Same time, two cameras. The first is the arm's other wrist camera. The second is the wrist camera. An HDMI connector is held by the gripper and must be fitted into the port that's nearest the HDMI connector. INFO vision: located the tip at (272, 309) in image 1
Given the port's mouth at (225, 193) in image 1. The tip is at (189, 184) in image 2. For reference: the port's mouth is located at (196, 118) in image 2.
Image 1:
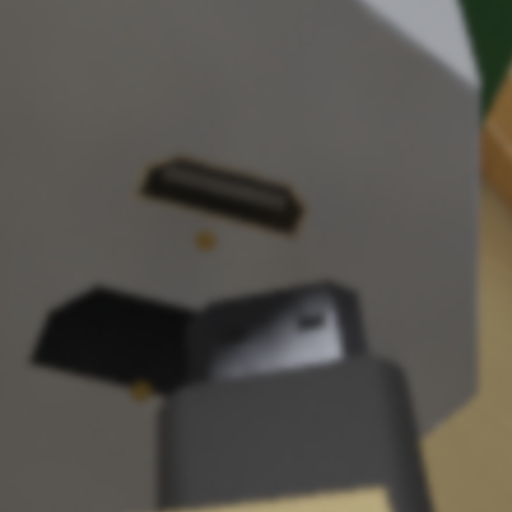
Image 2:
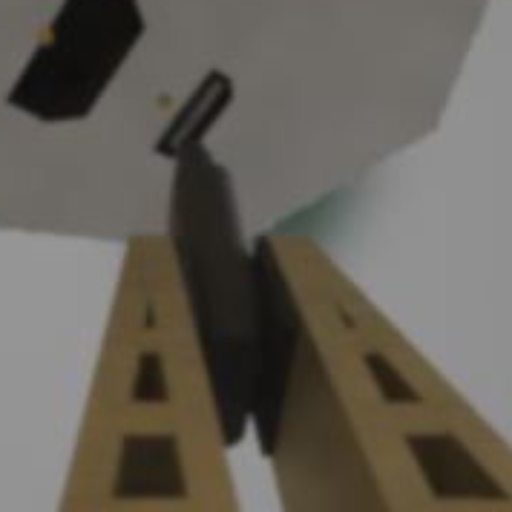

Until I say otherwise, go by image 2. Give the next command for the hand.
Twist the HDMI connector 29° clockwise, as seen from its tail end. Shift the HDMI connector 2.9 mm right and 2.7 mm closer to the camera. Then slide it straight in.
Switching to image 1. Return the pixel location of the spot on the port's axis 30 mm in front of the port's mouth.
(229, 494)
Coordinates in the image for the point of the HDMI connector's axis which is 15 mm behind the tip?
(290, 472)
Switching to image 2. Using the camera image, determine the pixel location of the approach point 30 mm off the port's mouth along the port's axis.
(229, 244)
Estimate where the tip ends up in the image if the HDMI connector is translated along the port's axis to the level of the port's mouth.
(180, 139)
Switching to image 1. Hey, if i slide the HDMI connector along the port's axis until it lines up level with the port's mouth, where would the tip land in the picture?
(267, 205)
